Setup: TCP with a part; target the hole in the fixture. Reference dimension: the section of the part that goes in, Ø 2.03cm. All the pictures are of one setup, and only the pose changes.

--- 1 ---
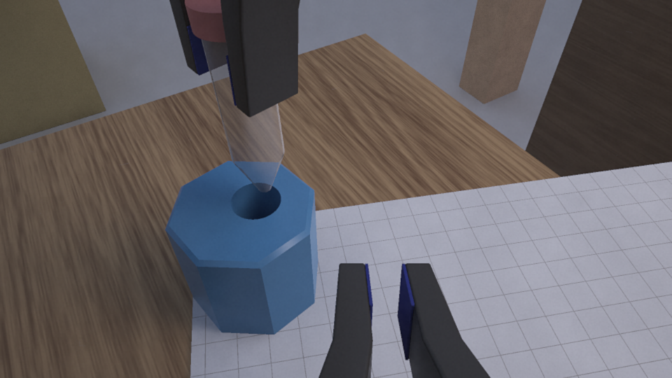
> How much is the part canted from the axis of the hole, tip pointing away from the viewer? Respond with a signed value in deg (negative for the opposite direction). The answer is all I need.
-3
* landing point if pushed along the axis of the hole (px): (267, 203)

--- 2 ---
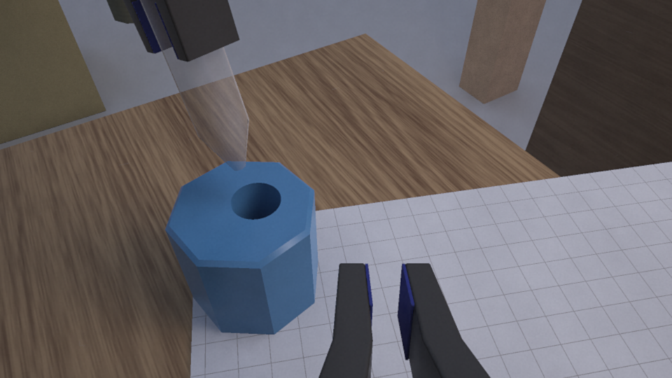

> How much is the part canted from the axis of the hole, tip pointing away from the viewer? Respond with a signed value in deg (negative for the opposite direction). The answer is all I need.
-16
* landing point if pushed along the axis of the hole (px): (245, 196)

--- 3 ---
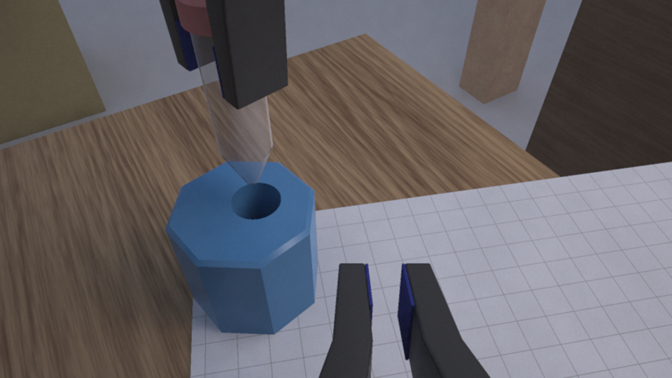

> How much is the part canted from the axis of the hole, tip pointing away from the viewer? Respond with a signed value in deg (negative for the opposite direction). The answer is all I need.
0
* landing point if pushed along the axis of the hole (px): (255, 200)

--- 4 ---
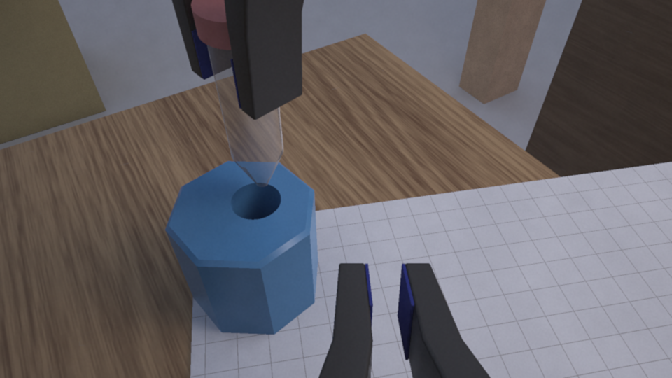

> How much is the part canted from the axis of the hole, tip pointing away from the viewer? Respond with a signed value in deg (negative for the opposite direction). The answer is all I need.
2
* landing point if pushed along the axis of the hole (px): (264, 196)

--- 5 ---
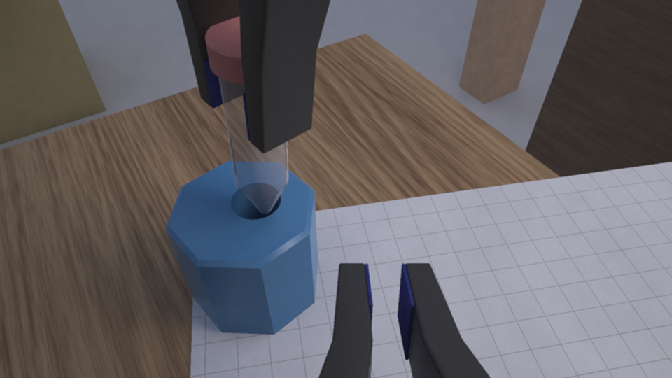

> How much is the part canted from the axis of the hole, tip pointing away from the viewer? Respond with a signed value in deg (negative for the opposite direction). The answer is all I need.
2
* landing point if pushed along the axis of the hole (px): (265, 211)

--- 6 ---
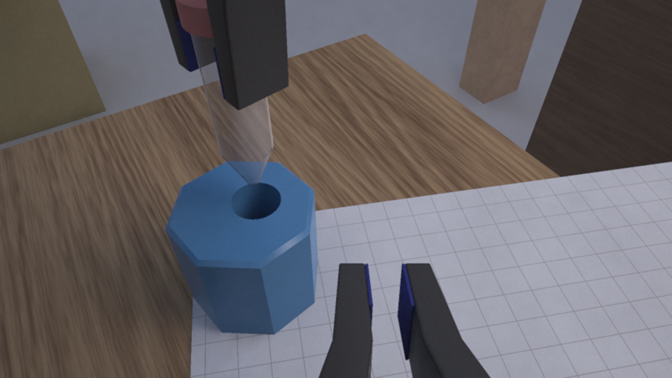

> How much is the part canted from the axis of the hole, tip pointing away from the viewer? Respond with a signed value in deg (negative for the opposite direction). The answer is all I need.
0
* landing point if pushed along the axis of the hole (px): (256, 200)

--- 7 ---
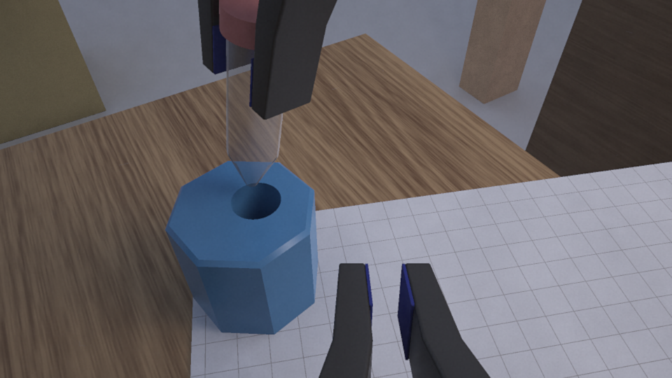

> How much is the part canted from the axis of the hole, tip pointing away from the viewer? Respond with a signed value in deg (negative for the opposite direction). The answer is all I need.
3
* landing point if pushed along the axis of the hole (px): (253, 193)
